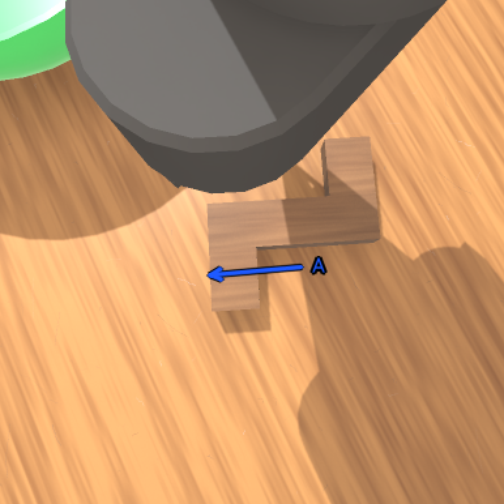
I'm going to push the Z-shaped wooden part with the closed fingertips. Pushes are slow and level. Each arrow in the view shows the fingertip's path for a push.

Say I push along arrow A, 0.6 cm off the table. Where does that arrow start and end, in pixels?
From (301, 267) to (210, 275)

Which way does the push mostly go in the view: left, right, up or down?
left

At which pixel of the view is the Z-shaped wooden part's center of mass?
(292, 223)

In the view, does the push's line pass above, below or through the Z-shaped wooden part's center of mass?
Below it

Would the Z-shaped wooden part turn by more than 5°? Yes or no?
Yes
